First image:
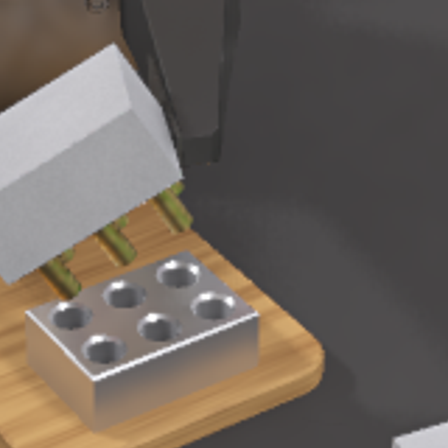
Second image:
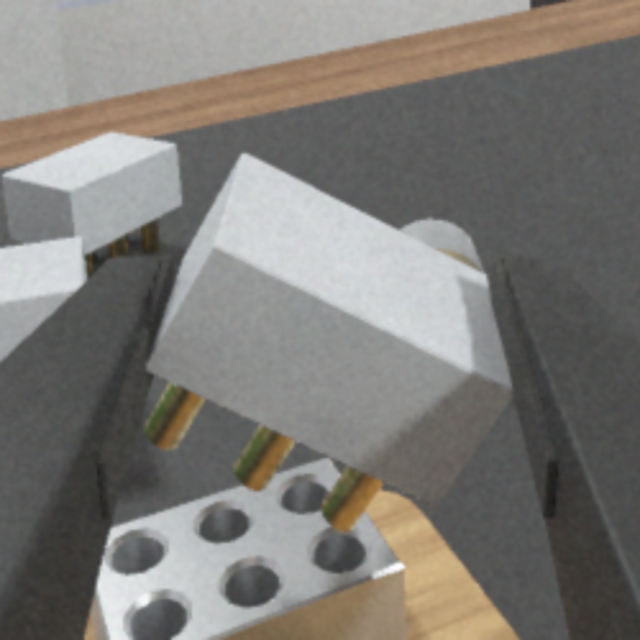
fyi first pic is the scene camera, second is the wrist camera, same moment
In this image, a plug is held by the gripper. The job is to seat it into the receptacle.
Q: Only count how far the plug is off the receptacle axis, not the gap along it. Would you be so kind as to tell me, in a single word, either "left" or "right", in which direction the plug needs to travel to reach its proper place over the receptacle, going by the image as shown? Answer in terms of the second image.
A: left
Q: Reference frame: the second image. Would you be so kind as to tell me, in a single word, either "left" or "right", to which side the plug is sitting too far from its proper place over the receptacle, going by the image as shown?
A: right
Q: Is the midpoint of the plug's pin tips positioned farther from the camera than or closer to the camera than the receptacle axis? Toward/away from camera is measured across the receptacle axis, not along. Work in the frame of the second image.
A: Closer
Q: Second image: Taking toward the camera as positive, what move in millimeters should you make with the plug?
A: -0.9 mm
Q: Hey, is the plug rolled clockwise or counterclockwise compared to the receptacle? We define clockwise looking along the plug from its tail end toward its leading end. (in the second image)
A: Clockwise
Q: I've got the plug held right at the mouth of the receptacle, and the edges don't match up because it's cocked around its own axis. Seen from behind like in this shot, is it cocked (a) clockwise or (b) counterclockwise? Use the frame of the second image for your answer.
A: a
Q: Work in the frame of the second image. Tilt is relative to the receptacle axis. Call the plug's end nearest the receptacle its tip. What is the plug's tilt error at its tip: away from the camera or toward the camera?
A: The tip is off by 10° away from the camera.
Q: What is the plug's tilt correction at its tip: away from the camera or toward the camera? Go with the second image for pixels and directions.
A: The tip needs 10° toward the camera.
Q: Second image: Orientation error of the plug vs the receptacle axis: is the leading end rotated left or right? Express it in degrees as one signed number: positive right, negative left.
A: -30
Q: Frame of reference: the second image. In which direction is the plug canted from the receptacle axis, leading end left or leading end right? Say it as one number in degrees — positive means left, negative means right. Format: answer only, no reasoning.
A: 30
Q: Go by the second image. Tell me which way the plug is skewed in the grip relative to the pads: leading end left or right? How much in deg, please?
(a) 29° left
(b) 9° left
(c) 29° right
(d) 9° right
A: a
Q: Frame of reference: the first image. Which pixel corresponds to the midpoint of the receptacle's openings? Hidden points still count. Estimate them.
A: (142, 311)
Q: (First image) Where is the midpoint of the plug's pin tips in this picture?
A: (122, 241)
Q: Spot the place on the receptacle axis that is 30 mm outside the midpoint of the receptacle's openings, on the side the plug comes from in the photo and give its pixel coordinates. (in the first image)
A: (141, 177)
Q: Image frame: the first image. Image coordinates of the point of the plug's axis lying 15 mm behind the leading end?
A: (78, 184)
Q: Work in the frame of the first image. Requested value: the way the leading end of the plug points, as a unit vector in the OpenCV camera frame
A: [0.53, 0.73, 0.43]
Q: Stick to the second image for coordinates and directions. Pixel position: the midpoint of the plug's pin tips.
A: (256, 441)
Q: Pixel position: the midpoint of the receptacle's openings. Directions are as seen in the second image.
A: (237, 549)
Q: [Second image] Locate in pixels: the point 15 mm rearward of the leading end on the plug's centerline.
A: (311, 352)
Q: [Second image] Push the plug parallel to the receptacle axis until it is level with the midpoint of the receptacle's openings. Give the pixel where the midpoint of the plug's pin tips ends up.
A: (264, 550)
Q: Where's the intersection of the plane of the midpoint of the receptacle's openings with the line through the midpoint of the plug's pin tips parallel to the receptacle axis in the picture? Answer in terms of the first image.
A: (122, 311)
